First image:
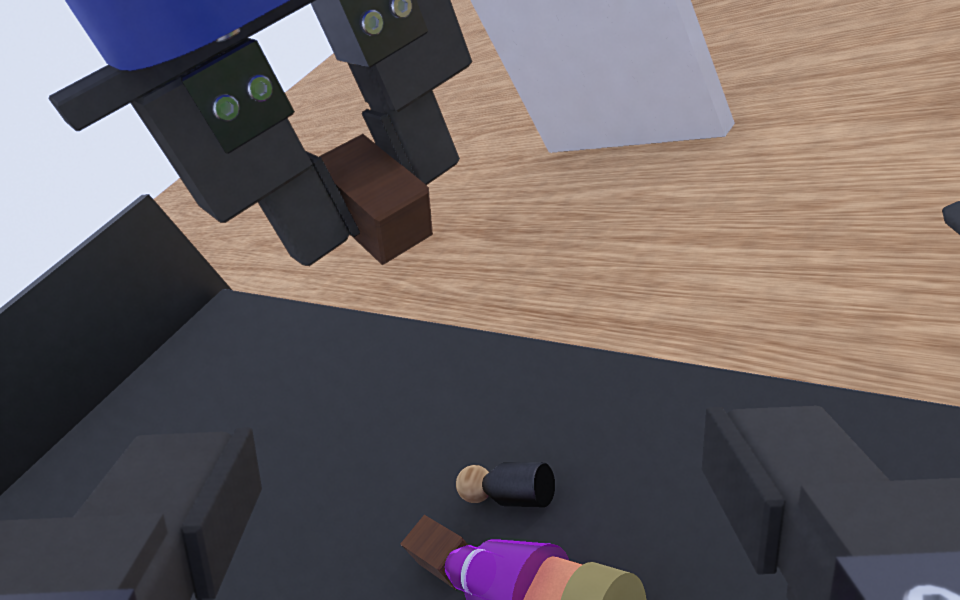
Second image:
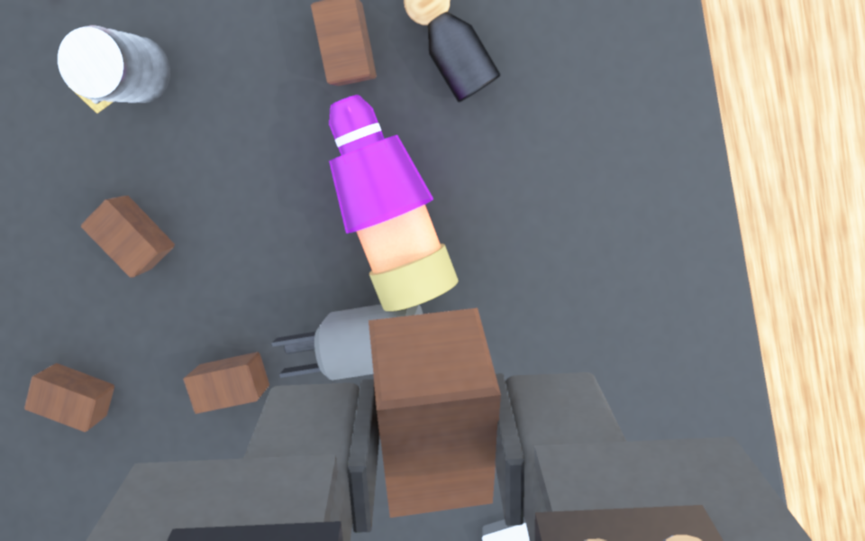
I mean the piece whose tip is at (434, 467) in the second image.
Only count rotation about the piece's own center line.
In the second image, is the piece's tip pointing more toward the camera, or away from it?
Away
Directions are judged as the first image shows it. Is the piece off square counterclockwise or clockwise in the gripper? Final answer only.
Clockwise
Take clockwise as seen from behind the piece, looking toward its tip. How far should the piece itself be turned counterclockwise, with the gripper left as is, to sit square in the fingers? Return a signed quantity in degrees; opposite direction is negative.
-6
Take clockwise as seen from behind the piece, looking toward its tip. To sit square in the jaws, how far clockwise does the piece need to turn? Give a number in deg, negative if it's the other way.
6
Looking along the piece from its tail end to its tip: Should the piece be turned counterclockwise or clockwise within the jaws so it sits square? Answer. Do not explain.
Clockwise
